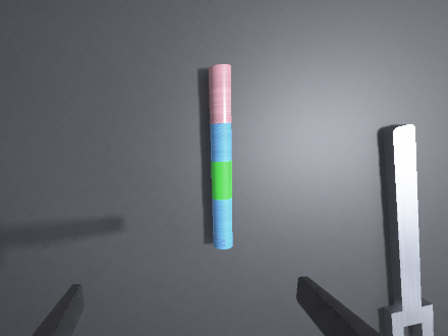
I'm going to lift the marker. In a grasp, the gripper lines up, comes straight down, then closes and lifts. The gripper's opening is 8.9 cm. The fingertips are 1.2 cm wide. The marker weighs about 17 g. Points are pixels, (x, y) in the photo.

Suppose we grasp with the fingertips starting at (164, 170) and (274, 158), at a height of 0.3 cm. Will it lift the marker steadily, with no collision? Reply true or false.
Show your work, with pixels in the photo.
Way in: clear.
The fingers overlap it by 1.3 cm from their tips.
Width at the pads: 1.5 cm
Once gripped, the pads press on it head-on.
Weight: about 17 g
Center of mass: (221, 162), 0.2 cm horizontally from the middle of where it's gripped
The pads can hold that.
Answer: true
